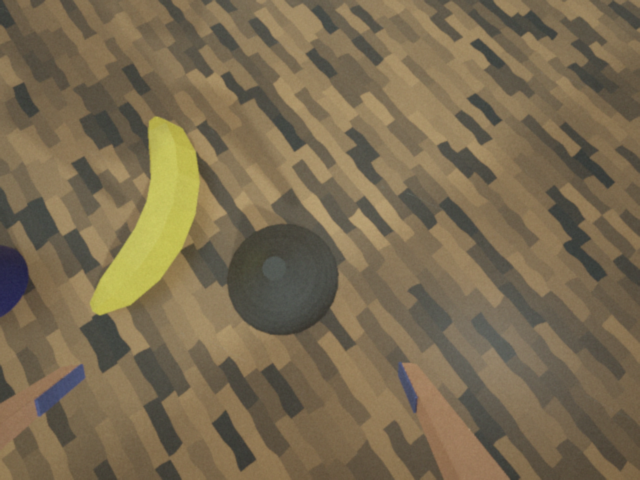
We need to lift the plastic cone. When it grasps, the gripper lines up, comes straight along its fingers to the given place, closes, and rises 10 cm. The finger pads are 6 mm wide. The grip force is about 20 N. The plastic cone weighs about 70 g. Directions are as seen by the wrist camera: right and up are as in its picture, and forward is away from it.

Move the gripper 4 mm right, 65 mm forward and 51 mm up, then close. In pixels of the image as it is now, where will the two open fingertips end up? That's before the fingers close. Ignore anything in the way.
(183, 230) and (374, 230)

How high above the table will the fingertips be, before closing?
38 mm

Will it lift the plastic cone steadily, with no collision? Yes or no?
No

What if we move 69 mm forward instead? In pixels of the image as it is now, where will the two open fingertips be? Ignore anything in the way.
(179, 317) and (366, 317)

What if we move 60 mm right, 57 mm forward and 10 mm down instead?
(281, 341) and (480, 340)

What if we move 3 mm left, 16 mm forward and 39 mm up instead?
(108, 256) and (380, 256)

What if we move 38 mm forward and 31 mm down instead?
(149, 399) and (376, 398)

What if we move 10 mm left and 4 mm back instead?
(47, 375) and (372, 373)

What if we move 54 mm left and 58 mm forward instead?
(70, 323) and (271, 322)

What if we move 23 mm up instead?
(84, 305) and (398, 304)

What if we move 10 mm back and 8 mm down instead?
(58, 410) and (406, 407)
